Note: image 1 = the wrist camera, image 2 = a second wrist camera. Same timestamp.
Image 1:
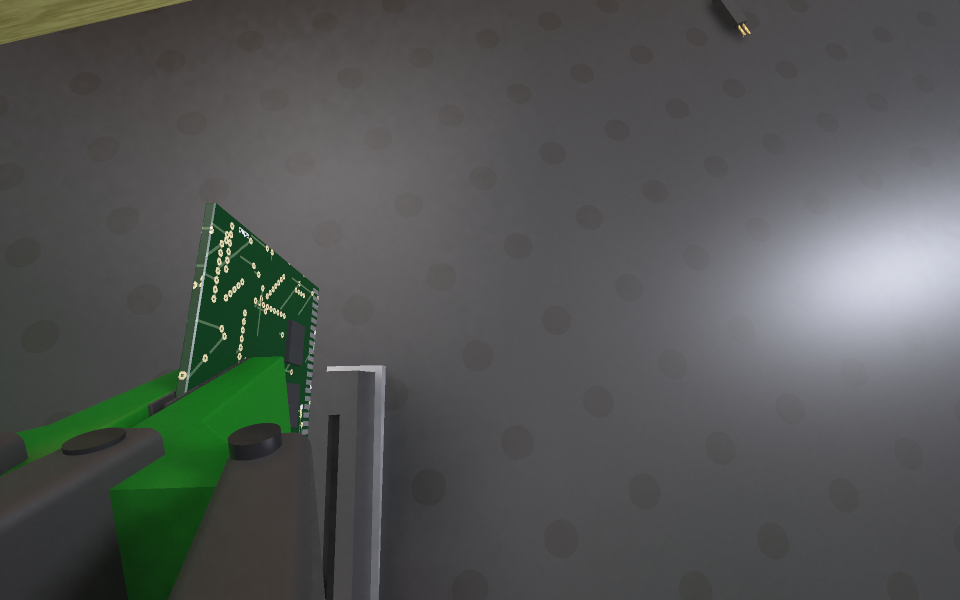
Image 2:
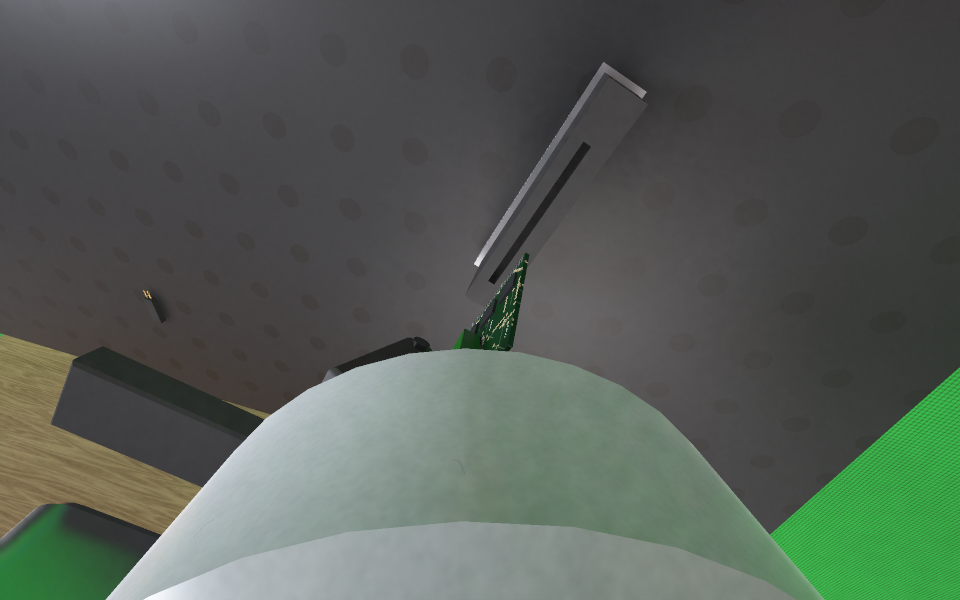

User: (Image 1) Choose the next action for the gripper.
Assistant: Swing the held board's back end 4° right and 5° down in the image, pivoting on its leading end. Move the held board 2.6 mm right and 36.1 mm down in the image. Then guide it straight in.
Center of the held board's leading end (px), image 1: [306, 416]
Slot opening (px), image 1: [329, 538]
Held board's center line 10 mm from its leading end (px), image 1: [289, 416]
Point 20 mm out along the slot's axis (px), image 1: [308, 569]
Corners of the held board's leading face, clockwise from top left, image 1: [313, 293], [319, 293], [298, 560], [291, 560]
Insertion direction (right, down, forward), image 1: [-0.09, 0.18, 0.98]
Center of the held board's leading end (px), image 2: [483, 312]
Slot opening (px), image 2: [534, 221]
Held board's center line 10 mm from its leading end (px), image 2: [478, 328]
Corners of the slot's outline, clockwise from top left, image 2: [583, 141], [591, 146], [494, 284], [488, 280]
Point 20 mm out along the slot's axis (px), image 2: [528, 240]
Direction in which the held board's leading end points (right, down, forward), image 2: [0.18, -0.60, 0.78]
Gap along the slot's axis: 21.6 mm
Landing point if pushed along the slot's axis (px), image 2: [492, 287]
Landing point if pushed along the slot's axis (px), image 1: [328, 409]
